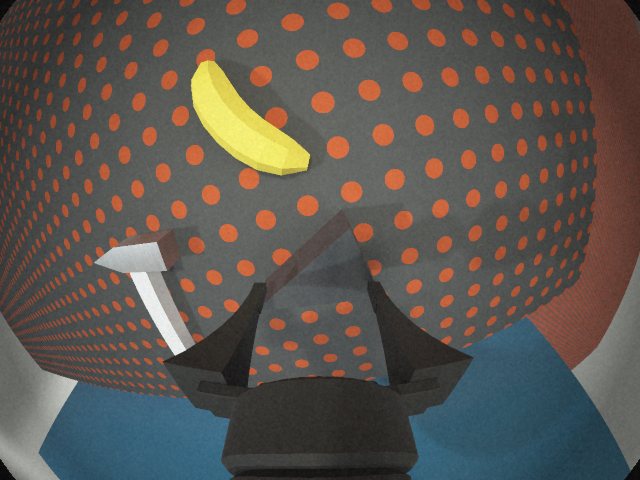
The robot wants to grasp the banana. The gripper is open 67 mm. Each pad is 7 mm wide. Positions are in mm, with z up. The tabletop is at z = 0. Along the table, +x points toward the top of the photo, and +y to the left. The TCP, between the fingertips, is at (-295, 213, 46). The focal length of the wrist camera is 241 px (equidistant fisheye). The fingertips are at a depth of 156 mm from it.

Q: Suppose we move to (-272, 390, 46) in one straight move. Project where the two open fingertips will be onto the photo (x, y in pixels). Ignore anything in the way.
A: (84, 251) and (130, 253)

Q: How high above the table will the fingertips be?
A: 46 mm

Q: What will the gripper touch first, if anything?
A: Nothing
